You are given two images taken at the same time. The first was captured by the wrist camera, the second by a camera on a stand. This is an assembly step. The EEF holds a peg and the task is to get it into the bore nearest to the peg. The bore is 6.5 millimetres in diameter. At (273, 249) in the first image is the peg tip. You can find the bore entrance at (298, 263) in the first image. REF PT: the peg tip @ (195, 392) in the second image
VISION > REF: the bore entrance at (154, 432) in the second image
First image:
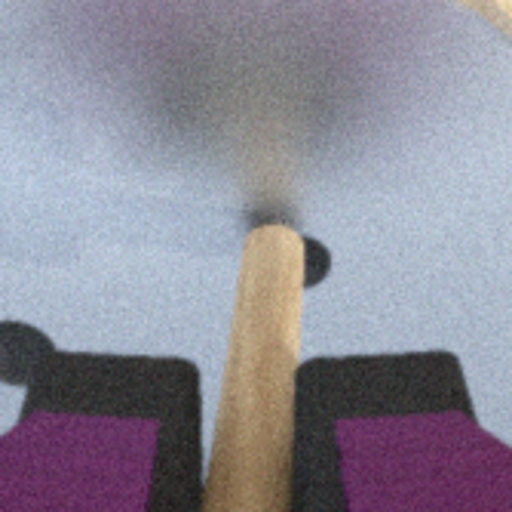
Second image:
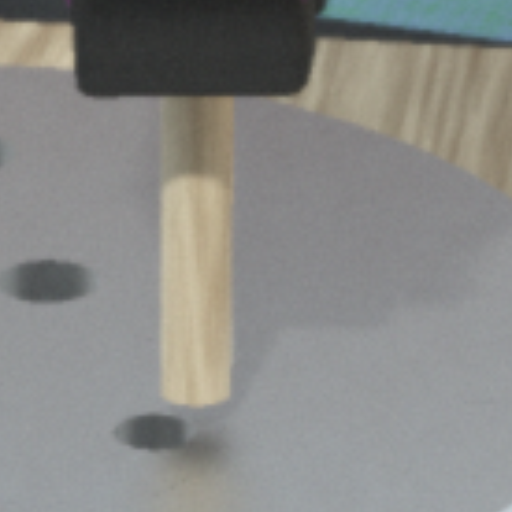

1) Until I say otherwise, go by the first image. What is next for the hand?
Tilt the peg's back end 4° right, pivoting on its leading end. Shift the peg 2.3 mm right and 3.2 mm away from the camera. Then push it straight in.
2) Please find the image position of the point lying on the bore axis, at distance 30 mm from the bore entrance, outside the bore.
(314, 460)
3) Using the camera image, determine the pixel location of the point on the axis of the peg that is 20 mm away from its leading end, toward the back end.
(261, 373)
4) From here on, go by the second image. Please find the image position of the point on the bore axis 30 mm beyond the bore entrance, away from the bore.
(154, 84)
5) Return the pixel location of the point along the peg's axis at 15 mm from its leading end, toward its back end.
(196, 217)
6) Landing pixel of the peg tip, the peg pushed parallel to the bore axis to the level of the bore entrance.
(195, 420)
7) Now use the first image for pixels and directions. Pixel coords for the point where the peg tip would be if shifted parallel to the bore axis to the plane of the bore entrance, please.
(273, 237)
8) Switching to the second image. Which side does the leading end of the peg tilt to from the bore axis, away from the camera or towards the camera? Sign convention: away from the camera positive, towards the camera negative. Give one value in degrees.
-4
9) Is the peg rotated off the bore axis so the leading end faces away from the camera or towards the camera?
towards
